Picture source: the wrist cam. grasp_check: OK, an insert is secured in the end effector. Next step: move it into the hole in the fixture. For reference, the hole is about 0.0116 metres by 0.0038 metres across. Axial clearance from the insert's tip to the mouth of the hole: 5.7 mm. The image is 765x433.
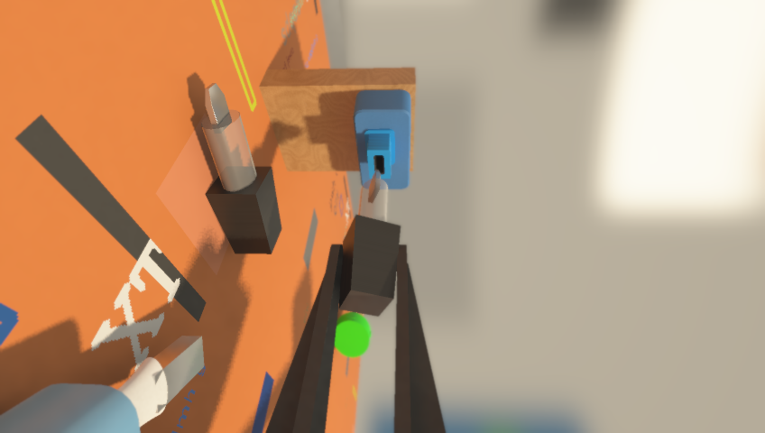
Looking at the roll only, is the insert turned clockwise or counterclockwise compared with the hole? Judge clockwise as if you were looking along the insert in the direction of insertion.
Clockwise

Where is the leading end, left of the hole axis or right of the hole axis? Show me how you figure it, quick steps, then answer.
Leading end at [375, 173], hole at [379, 165]
Gap along the axis ≈ 5.7 mm
Pushed straight in, it lands at [376, 165]
Its miss has a component of 3.2 px left
Scale that way ≈ 2.08 px/mm
Offset = 3.2 / 2.08 = 1.5 mm
So: Left

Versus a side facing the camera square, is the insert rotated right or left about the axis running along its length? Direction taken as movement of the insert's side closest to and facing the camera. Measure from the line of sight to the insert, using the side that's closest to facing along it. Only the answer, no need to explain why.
Right

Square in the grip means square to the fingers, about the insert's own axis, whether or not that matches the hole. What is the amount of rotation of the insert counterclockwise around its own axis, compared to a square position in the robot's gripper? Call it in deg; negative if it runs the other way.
-22
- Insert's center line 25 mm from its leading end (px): [372, 214]
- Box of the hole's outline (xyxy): [374, 155, 383, 173]
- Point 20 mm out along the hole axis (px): [377, 195]
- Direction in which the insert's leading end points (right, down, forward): [0.04, -0.78, 0.63]
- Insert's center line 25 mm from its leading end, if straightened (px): [372, 214]
